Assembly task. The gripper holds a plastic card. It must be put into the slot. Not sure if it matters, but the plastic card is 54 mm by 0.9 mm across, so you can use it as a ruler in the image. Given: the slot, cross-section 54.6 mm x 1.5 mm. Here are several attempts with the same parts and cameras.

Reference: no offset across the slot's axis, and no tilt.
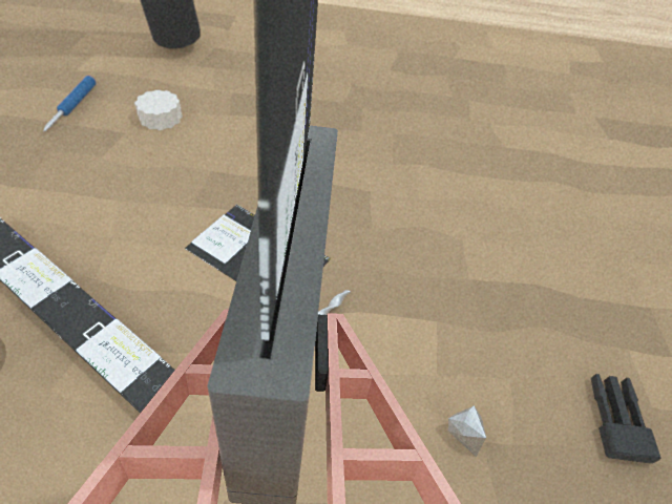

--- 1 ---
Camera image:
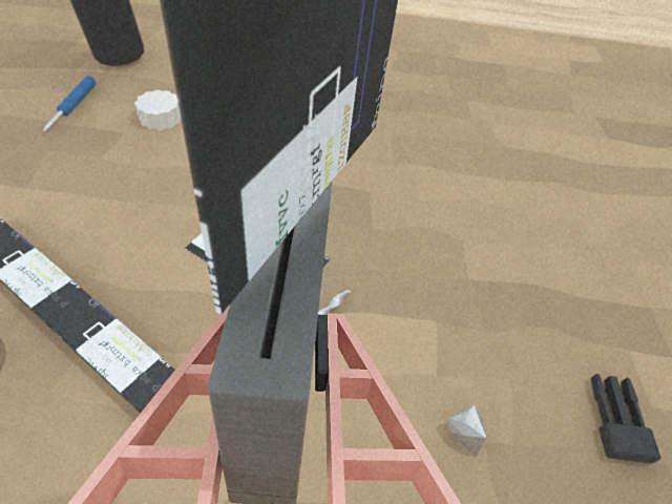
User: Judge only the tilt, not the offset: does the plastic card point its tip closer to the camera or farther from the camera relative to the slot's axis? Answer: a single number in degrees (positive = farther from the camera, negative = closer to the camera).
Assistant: +4

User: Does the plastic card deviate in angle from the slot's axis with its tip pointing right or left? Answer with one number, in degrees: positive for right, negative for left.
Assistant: +1

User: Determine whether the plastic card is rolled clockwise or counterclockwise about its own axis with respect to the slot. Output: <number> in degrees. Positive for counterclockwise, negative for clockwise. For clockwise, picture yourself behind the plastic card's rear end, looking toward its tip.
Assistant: -23
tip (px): (311, 201)
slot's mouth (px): (290, 222)

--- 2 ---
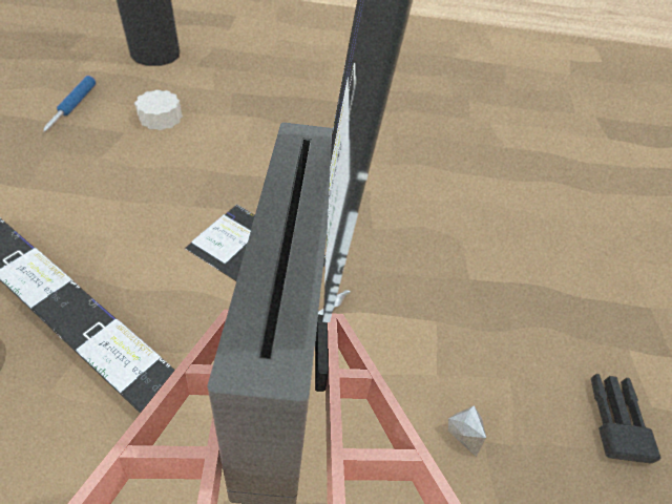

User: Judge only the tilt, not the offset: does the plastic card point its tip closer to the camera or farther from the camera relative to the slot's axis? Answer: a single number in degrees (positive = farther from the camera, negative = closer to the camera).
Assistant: -4

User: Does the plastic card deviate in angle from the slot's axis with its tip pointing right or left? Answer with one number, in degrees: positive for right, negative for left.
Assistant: -4

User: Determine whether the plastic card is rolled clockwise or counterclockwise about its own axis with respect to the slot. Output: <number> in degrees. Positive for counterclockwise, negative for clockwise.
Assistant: +2
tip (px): (331, 204)
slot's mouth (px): (290, 222)

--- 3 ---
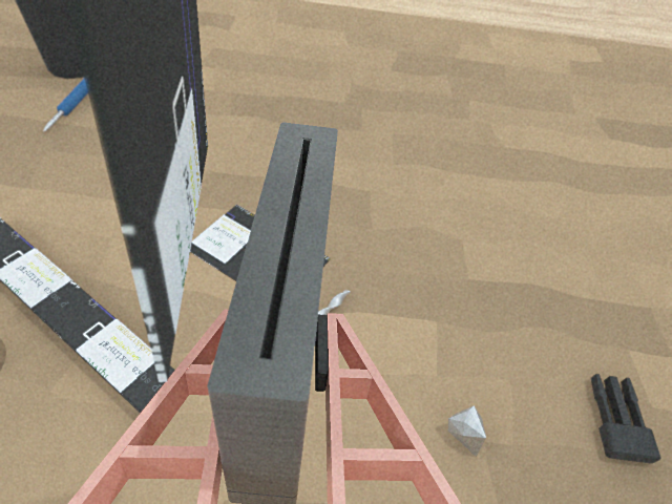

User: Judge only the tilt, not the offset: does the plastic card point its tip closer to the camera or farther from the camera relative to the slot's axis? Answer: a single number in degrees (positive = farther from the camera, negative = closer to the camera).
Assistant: -4

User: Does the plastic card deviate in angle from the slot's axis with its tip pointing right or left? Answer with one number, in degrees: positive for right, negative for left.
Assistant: -1

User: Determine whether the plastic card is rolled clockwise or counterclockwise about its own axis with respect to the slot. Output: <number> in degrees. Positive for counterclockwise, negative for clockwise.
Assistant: +10
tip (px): (190, 233)
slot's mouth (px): (290, 222)

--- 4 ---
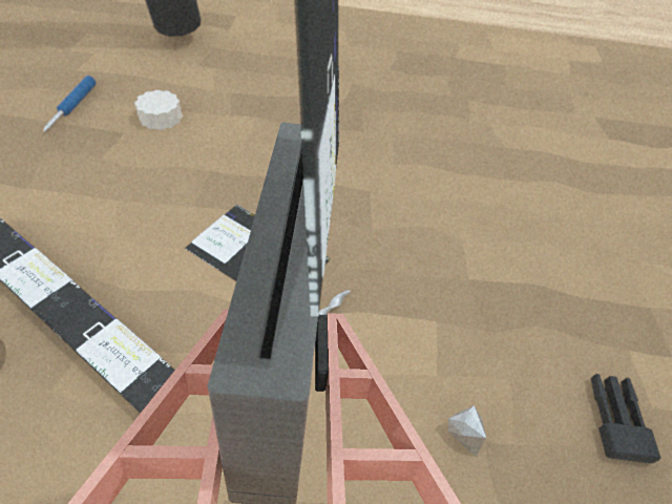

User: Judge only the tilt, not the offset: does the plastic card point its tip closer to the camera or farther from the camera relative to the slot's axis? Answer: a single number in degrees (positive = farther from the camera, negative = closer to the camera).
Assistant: -10

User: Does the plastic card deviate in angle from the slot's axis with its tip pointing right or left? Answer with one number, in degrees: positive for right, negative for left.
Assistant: +6

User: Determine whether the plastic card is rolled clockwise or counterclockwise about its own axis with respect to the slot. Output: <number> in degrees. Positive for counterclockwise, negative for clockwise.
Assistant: 0
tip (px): (329, 206)
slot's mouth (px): (290, 222)

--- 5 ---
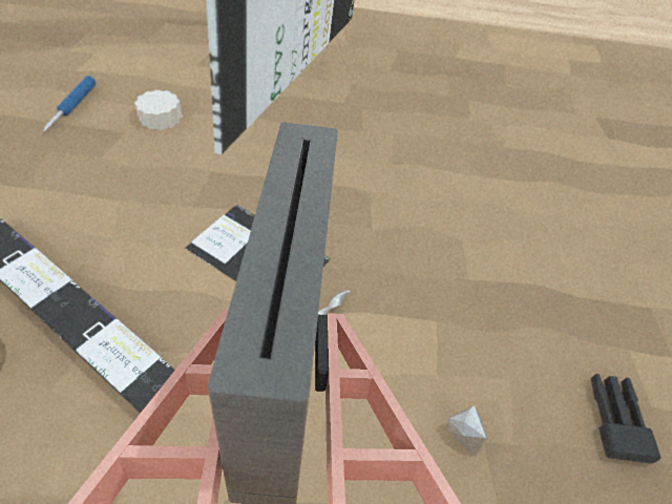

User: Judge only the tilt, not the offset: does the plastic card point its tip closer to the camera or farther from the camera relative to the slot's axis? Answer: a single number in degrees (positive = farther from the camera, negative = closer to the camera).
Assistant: 0

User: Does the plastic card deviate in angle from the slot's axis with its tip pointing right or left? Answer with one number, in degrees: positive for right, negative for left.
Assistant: -2

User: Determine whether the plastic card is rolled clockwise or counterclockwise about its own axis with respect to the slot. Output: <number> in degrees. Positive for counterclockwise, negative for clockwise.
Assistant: -15
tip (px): (300, 70)
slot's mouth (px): (290, 222)

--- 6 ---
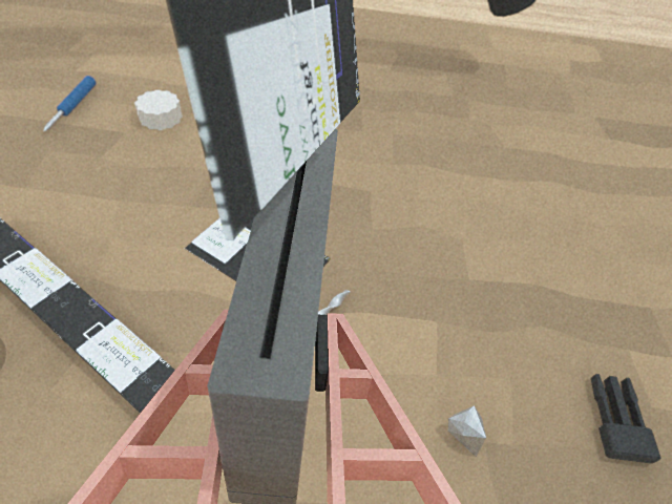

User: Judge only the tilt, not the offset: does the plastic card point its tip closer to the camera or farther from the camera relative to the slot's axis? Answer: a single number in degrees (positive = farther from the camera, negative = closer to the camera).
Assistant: -15

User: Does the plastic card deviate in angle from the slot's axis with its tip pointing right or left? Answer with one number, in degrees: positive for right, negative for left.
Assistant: +11

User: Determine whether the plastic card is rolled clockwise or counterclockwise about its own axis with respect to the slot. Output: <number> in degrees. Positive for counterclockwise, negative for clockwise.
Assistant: -13
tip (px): (314, 149)
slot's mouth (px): (290, 222)

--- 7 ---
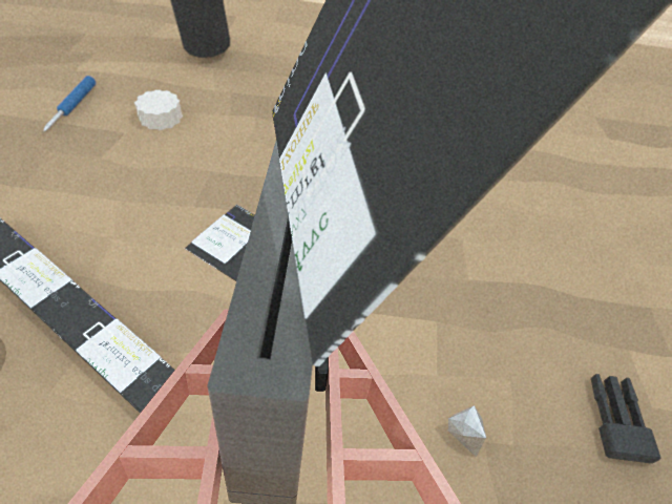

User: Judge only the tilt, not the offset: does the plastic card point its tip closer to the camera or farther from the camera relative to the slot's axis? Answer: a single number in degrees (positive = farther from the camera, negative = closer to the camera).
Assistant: +2

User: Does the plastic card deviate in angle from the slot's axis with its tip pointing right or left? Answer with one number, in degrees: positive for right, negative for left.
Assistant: -23

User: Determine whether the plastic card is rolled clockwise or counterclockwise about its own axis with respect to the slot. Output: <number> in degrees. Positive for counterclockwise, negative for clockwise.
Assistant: +15
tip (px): (289, 212)
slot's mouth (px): (290, 222)
